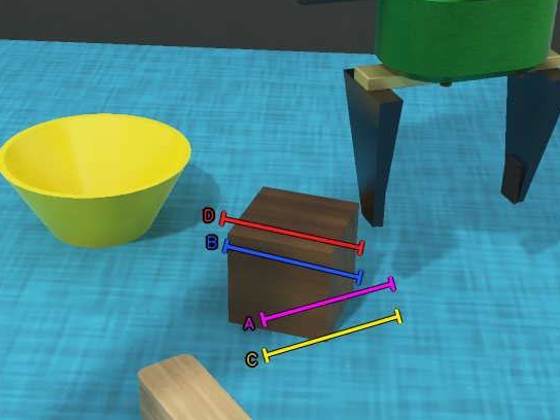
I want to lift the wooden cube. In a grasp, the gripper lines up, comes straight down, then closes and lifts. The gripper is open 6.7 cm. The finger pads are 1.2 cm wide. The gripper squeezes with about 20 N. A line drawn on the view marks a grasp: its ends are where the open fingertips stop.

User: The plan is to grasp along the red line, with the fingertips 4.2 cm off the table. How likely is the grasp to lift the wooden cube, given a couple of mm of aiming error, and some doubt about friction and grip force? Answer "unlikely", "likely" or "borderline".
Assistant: likely
